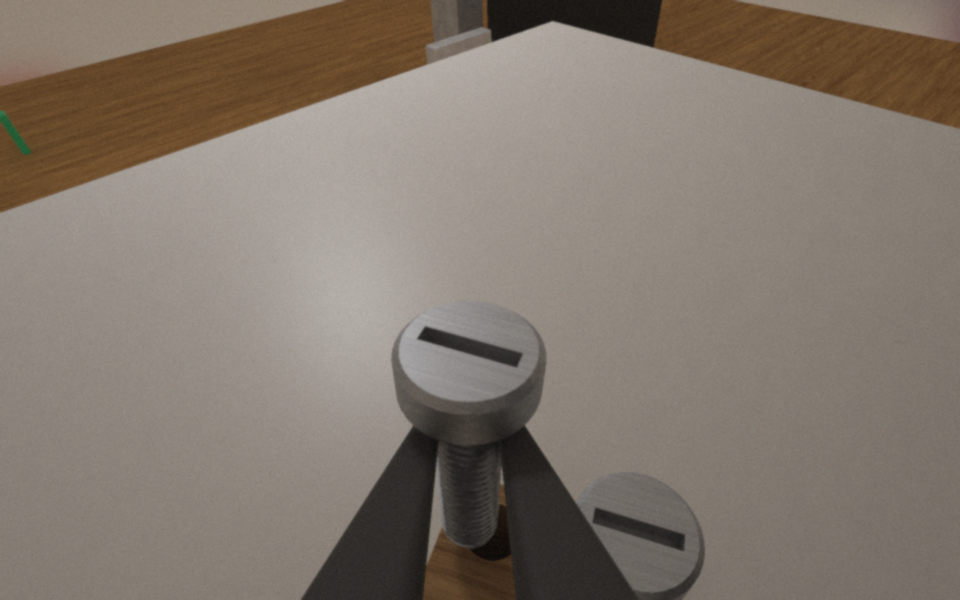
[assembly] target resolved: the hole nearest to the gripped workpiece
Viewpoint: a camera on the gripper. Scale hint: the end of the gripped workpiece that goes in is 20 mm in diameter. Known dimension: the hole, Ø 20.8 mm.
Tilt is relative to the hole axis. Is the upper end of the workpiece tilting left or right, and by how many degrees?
Right, 3 degrees
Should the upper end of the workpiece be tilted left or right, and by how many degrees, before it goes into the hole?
Left, 3 degrees
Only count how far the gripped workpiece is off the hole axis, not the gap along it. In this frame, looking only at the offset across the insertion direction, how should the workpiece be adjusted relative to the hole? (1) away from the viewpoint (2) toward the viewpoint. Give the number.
2
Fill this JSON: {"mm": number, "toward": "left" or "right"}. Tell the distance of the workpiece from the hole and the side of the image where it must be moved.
{"mm": 8.1, "toward": "right"}
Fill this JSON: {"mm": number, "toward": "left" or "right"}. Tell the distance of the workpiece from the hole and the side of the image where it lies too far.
{"mm": 8.1, "toward": "left"}
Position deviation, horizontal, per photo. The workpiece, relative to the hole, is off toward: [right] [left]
Left
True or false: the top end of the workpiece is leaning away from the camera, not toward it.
True
